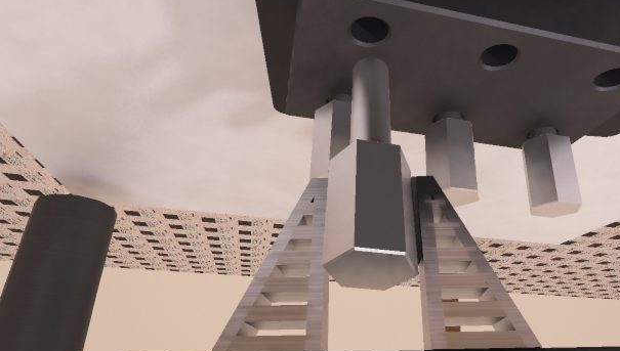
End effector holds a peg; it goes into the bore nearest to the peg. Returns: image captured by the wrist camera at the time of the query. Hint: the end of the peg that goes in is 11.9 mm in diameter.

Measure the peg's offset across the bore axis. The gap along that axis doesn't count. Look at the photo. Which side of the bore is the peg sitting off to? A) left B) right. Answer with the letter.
B
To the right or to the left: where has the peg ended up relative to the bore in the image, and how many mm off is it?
To the right, 0.7 mm
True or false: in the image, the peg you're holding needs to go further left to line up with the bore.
True
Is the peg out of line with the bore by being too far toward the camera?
No
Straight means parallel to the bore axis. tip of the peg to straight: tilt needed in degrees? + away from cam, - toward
-14.4°
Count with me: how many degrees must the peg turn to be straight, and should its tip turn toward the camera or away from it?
14.4 degrees, toward the camera.
